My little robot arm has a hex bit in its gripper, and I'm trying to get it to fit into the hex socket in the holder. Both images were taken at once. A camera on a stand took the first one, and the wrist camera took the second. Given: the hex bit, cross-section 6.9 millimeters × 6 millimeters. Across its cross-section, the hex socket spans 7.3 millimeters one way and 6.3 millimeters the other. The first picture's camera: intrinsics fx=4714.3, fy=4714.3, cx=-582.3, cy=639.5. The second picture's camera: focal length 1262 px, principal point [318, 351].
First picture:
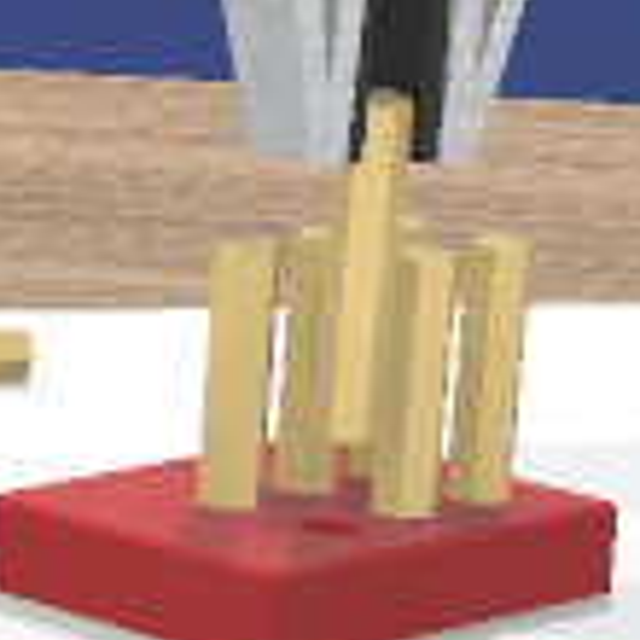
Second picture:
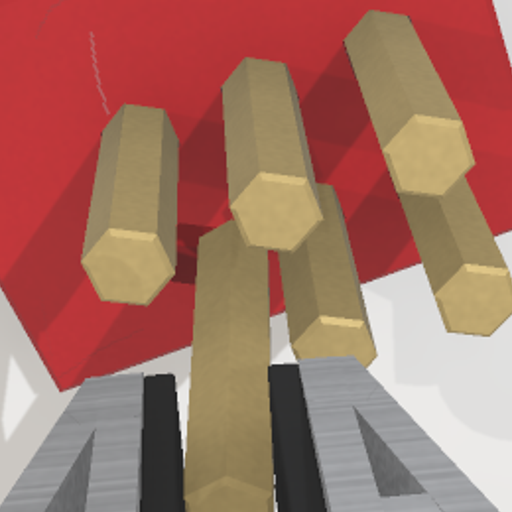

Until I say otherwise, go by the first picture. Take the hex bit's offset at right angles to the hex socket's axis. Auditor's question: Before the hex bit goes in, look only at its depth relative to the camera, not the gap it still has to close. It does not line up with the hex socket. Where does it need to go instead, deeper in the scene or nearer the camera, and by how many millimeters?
Nearer the camera, 5.5 mm
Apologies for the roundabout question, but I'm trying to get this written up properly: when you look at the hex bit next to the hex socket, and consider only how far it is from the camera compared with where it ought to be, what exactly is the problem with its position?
It's too far from the camera
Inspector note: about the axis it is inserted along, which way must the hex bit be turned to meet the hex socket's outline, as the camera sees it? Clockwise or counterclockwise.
counterclockwise
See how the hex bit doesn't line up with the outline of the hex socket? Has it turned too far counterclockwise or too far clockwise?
clockwise
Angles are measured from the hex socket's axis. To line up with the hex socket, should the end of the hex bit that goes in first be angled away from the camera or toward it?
toward
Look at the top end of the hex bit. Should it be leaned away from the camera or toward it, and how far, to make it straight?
Away from the camera, 6 degrees
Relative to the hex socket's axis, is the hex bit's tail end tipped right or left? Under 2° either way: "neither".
neither
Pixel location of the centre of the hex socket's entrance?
[327, 527]
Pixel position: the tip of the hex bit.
[344, 436]
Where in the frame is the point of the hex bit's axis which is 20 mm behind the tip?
[363, 242]
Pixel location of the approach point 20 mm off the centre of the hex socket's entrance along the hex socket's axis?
[343, 327]
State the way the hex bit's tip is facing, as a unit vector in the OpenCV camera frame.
[-0.02, 0.93, 0.36]
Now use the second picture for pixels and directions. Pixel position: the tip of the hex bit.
[234, 250]
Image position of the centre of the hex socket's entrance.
[194, 255]
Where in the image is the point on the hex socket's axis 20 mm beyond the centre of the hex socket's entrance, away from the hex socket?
[194, 362]
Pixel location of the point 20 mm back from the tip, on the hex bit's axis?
[231, 387]
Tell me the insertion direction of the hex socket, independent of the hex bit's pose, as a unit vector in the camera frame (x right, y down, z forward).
[-0.09, -0.51, 0.86]
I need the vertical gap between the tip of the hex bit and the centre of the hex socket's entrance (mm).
8.0
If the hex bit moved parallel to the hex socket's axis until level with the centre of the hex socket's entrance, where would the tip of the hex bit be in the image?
[231, 213]
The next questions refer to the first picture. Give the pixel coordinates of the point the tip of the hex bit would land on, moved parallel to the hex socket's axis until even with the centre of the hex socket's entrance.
[338, 514]
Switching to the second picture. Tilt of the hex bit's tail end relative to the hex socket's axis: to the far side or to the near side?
far side
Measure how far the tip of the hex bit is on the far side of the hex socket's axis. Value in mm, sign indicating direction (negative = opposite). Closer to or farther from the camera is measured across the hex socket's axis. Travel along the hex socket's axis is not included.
-4.3
